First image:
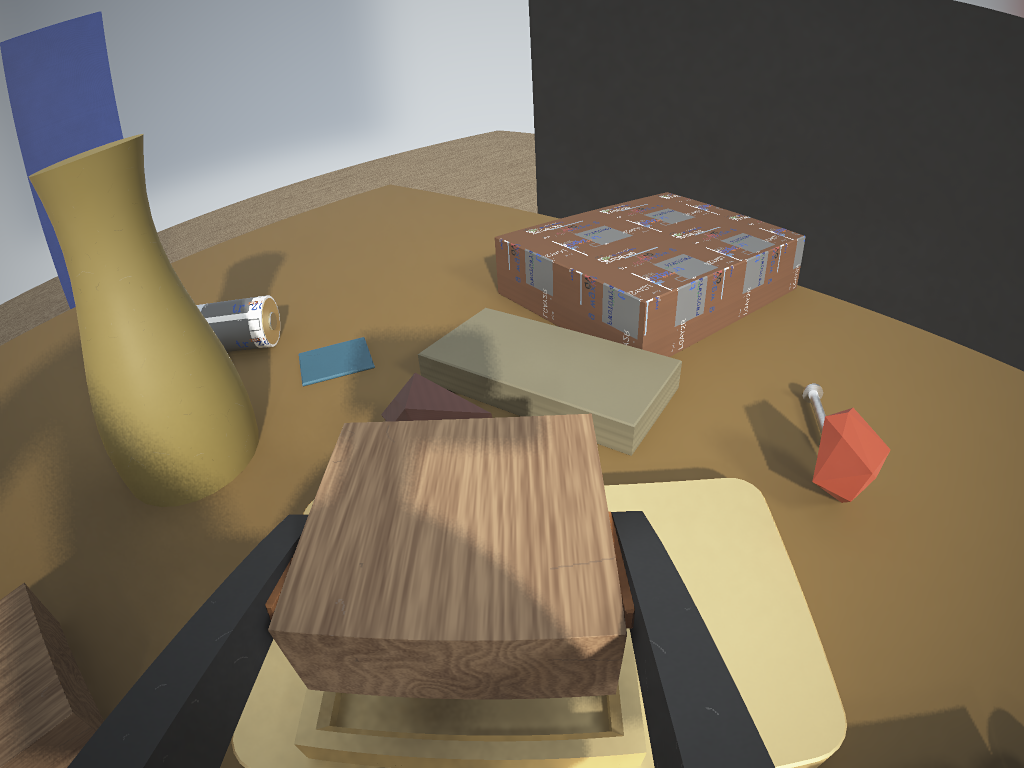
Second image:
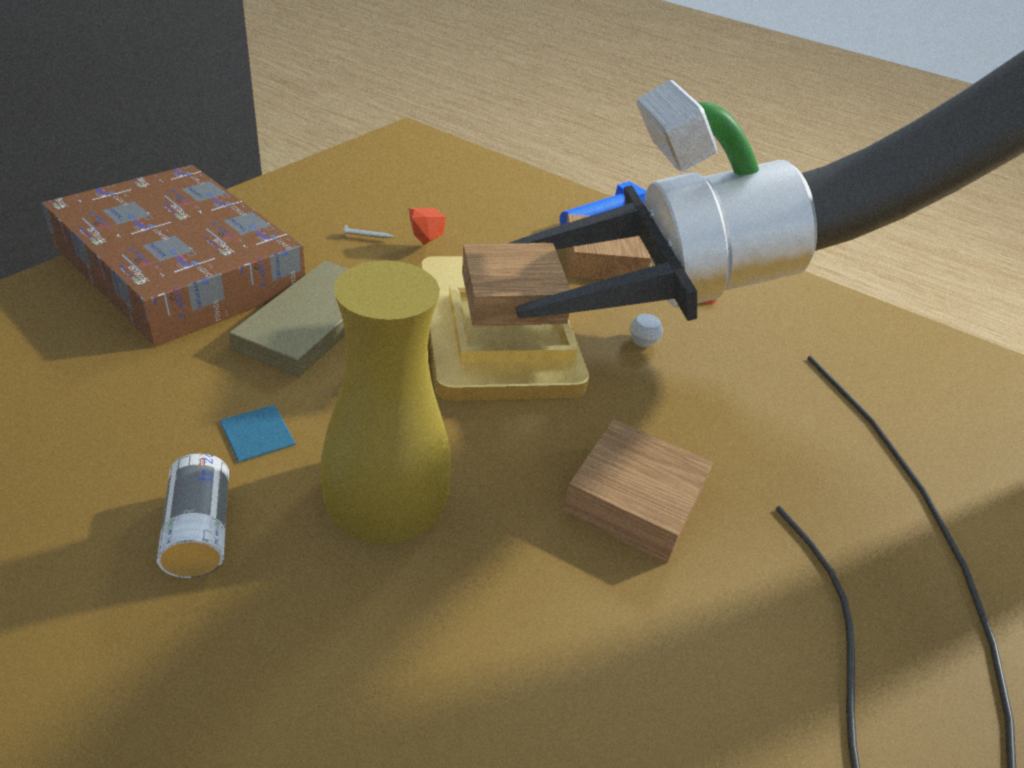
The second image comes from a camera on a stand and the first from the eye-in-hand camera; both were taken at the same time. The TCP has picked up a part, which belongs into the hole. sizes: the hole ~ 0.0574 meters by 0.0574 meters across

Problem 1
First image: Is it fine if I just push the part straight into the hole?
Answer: Yes. It's lined up and straight, so push it straight in.
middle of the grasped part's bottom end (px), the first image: (466, 578)
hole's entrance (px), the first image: (472, 614)
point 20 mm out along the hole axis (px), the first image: (462, 560)
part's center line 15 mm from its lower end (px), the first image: (457, 530)
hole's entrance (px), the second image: (511, 315)
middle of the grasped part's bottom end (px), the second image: (512, 297)
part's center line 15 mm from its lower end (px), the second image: (515, 276)
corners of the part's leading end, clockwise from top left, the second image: (461, 272), (548, 271), (567, 324), (472, 326)
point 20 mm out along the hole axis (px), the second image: (514, 288)
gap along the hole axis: 13.3 mm
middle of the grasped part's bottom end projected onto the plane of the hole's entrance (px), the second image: (510, 315)
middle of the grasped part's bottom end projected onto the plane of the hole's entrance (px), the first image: (472, 613)
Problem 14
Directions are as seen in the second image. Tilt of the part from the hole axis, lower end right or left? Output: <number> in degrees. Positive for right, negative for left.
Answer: +1
